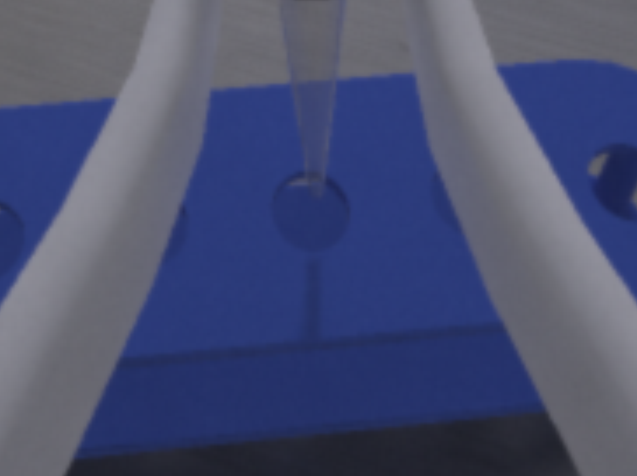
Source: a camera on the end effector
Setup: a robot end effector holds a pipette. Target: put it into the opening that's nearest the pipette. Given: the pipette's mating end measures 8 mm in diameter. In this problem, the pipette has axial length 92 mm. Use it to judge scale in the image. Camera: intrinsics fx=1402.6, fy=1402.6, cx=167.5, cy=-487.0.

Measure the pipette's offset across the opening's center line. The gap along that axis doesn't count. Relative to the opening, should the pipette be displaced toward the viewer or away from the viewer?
Toward the viewer
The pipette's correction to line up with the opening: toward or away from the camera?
Toward
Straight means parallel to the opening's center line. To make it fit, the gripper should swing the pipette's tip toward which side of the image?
Left
